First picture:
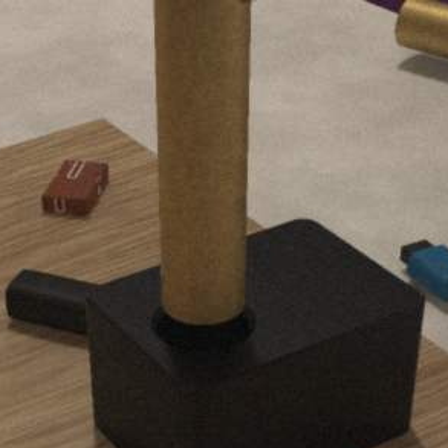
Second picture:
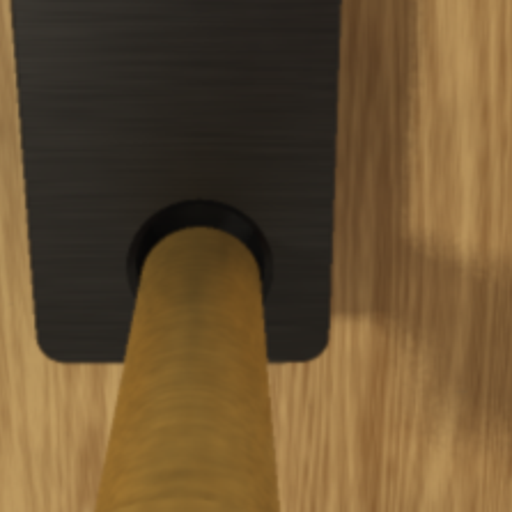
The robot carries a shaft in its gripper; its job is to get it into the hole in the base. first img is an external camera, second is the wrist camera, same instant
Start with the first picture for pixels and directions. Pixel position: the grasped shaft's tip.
(203, 301)
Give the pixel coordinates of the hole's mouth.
(203, 321)
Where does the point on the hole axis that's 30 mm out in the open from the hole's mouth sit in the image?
(202, 228)
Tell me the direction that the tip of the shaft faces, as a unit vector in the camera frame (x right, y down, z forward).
[0.03, 0.77, 0.63]
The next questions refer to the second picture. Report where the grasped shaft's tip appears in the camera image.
(200, 283)
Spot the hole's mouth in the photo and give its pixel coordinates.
(200, 269)
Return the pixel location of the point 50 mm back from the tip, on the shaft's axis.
(193, 413)
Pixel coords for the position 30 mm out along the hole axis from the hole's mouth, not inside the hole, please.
(196, 333)
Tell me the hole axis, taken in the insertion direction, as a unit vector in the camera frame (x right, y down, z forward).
[0.00, -0.34, 0.94]
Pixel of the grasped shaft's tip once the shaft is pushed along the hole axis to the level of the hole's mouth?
(201, 269)
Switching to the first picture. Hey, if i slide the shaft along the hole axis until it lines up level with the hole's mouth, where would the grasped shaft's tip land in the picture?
(203, 322)
